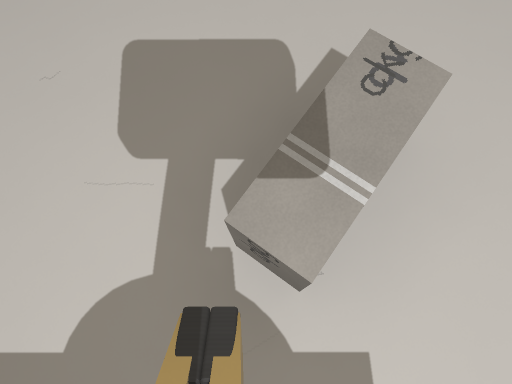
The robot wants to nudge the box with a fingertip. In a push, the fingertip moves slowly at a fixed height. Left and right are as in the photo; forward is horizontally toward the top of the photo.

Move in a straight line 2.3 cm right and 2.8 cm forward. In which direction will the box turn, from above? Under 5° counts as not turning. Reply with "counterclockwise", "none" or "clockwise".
none

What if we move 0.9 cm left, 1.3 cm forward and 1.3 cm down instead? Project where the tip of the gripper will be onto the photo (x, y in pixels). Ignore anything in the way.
(190, 279)

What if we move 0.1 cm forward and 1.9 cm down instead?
(222, 323)

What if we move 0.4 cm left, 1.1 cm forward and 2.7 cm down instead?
(211, 289)
